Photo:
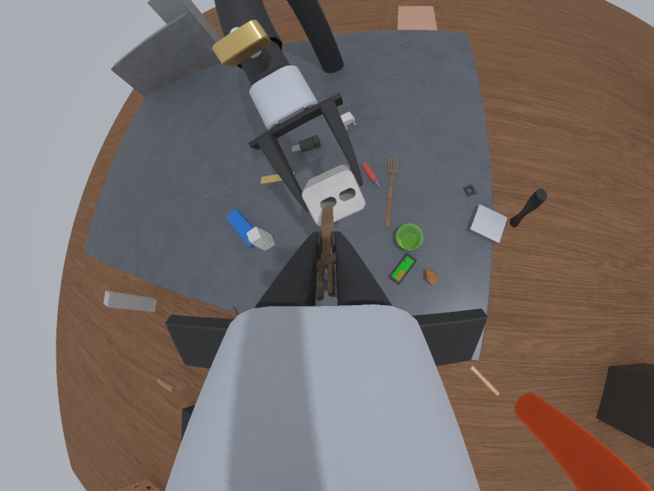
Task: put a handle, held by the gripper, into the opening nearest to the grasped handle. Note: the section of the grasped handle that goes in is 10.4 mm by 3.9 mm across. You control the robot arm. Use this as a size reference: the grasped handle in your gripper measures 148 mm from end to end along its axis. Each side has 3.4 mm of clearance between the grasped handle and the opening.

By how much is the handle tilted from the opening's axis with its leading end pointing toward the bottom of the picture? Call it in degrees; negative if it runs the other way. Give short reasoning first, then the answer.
Leading end at (327, 206)
50 mm back along its center line: (327, 223)
If it were straight, that would be at (327, 223)
The difference has a component of 0.0 px toward the bottom of the picture
At about 1.23 px/mm, that's 0.0 / 1.23 = 0.0 mm
Its tail end leans asin(0.0 / 50) = 0° that way
Answer: 0
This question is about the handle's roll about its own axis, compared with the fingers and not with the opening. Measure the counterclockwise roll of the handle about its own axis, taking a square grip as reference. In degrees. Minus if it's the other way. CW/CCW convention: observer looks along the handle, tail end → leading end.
24
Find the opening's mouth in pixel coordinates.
(328, 203)
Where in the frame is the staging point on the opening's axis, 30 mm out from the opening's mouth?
(328, 211)
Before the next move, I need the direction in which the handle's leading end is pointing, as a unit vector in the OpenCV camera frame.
[-0.02, -0.41, 0.91]
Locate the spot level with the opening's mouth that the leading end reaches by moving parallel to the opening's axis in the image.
(327, 203)
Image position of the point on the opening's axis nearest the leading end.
(328, 206)
